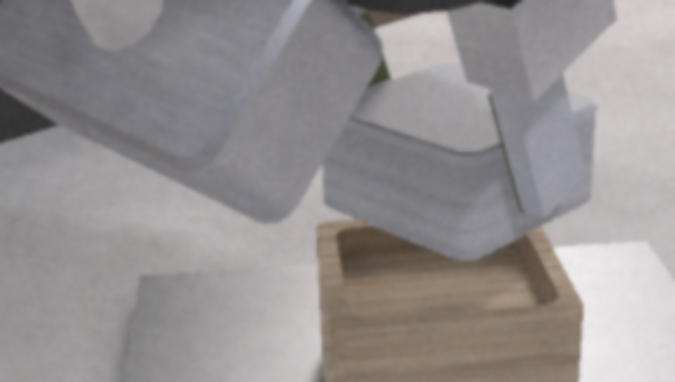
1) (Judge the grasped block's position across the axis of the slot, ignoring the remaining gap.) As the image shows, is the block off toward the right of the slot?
Yes
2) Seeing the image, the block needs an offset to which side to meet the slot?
The left
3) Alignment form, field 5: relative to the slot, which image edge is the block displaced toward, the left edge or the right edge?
Right edge
